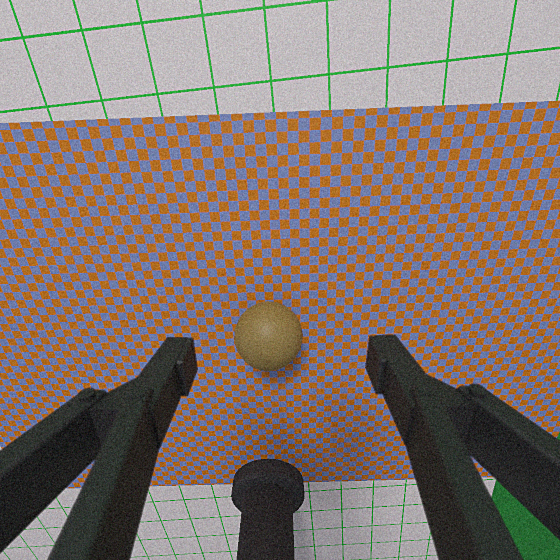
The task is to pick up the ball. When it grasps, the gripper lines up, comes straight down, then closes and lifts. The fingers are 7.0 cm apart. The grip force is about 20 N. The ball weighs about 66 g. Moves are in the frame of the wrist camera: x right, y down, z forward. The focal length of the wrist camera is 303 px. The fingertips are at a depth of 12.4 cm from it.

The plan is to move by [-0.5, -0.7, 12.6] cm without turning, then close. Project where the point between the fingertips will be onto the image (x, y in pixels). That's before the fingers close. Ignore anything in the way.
[275, 306]

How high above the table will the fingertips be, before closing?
3.3 cm

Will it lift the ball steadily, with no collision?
No

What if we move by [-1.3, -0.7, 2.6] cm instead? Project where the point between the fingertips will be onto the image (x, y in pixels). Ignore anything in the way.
[255, 326]

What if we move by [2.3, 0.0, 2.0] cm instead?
[328, 342]

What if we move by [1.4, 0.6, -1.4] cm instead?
[321, 378]

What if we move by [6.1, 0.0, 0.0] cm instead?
[430, 352]
